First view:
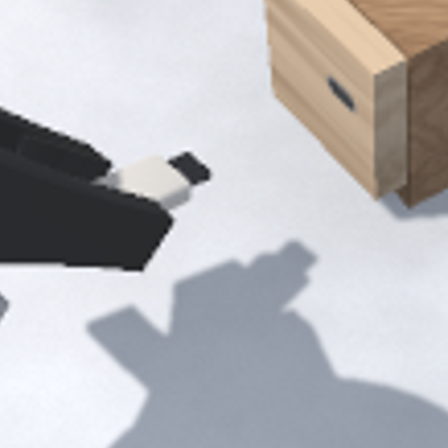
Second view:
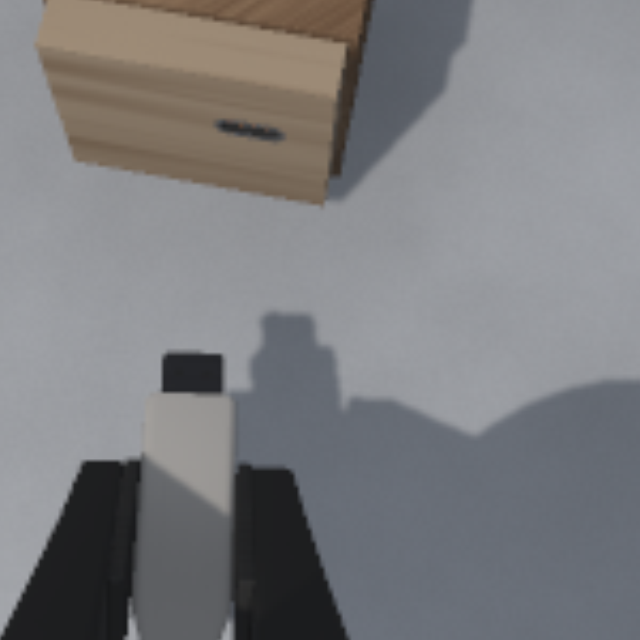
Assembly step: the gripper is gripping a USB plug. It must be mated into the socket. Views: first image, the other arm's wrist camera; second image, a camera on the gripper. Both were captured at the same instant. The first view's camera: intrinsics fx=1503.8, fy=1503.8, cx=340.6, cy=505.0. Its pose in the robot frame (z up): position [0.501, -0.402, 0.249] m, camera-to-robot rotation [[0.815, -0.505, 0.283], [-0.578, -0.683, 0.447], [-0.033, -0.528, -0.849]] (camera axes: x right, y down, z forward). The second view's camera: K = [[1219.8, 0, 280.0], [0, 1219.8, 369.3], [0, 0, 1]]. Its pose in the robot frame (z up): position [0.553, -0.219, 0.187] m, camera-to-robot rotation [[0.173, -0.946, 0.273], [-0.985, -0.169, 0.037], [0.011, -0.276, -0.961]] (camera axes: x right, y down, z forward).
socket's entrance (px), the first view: (341, 93)
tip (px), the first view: (199, 164)
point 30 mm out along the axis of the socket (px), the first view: (219, 155)
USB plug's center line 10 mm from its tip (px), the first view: (161, 182)
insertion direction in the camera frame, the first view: [0.82, -0.49, 0.28]
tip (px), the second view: (193, 356)
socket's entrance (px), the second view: (249, 130)
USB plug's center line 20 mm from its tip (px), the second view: (187, 491)
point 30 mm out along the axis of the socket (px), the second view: (206, 325)
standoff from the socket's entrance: 34.4 mm
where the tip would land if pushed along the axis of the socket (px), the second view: (243, 131)
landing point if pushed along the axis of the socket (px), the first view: (338, 93)
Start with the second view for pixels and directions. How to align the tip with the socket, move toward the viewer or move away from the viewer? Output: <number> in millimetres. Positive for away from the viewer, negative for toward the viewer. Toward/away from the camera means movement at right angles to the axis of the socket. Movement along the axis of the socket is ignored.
-0.8
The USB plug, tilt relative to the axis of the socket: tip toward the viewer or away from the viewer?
away
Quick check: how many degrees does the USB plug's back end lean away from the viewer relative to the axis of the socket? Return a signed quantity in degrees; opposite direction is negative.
-14
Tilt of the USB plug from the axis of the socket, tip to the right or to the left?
left
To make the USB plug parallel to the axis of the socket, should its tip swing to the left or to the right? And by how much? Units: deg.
right, 8°
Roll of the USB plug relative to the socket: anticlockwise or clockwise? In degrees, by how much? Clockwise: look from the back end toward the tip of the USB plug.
Hard to tell from this view: probably between 19° clockwise and 14° anticlockwise. A closer look or another angle would help.
